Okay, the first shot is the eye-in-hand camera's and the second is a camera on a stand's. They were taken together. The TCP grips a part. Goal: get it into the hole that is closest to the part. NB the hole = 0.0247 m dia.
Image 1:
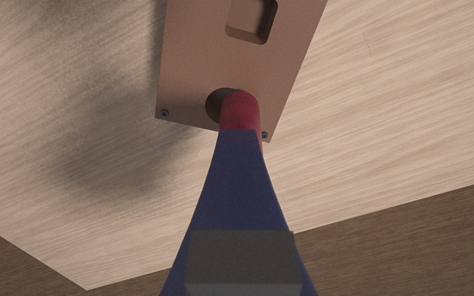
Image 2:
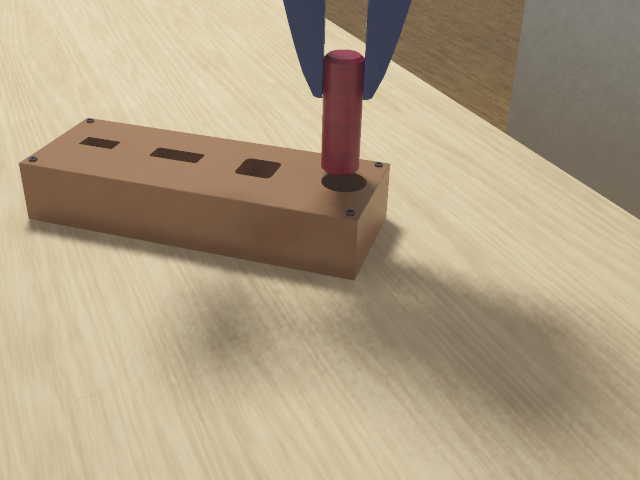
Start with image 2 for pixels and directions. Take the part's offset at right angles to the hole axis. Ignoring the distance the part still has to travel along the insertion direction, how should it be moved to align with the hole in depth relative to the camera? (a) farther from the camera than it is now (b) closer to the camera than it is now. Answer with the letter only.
b
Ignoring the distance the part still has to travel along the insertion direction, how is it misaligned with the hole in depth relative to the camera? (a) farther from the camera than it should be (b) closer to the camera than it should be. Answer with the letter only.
a
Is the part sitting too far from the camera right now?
Yes
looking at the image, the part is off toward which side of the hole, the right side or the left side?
the left side
